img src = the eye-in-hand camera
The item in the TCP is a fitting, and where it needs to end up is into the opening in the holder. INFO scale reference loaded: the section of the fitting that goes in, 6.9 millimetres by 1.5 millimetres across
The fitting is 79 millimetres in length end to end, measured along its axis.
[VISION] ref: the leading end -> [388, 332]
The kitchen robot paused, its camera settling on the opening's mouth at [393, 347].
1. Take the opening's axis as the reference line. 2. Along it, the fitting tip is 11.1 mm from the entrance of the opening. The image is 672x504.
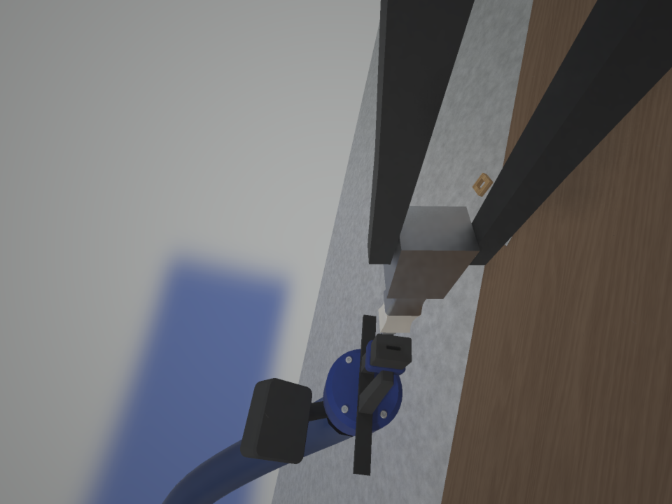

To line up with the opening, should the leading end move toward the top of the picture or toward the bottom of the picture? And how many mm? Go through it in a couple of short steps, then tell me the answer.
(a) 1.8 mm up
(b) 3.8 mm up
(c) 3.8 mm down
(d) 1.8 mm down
Leading end at [388, 332], opening at [393, 347]
Gap along the axis ≈ 11.1 mm
Pushed straight in, it lands at [383, 339]
Its miss has a component of 7.8 px toward the top of the picture
Scale that way ≈ 2.04 px/mm
Offset = 7.8 / 2.04 = 3.8 mm
So: c
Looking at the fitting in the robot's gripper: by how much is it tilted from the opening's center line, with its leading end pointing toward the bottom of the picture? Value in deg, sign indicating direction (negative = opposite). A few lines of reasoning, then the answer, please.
Leading end at [388, 332]
50 mm back along its center line: [411, 280]
If it were straight, that would be at [421, 286]
The difference has a component of 5.4 px toward the top of the picture
At about 2.72 px/mm, that's 5.4 / 2.72 = 2.0 mm
Its tail end leans asin(2.0 / 50) = 2° that way, so its leading end points toward the bottom of the picture
So: 2
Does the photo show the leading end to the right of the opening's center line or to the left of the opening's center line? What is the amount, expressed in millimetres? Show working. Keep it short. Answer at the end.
Leading end at [388, 332], opening at [393, 347]
Gap along the axis ≈ 11.1 mm
Pushed straight in, it lands at [383, 339]
Its miss has a component of 9.6 px to the left
Scale that way ≈ 2.0 px/mm
Offset = 9.6 / 2.0 = 4.8 mm
So: 4.8 mm left
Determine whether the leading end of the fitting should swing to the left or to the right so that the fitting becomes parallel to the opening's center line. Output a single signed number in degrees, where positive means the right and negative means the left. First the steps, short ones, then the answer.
Leading end at [388, 332]
50 mm back along its center line: [411, 280]
If it were straight, that would be at [421, 286]
The difference has a component of 9.1 px to the left
At about 2.92 px/mm, that's 9.1 / 2.92 = 3.1 mm
Its tail end leans asin(3.1 / 50) = 4° that way, so its leading end points to the right
So: -4
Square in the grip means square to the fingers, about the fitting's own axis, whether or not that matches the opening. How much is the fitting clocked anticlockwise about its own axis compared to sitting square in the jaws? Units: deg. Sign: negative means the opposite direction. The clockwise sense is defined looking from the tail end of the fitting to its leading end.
0
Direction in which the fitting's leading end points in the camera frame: [-0.02, 0.56, 0.83]
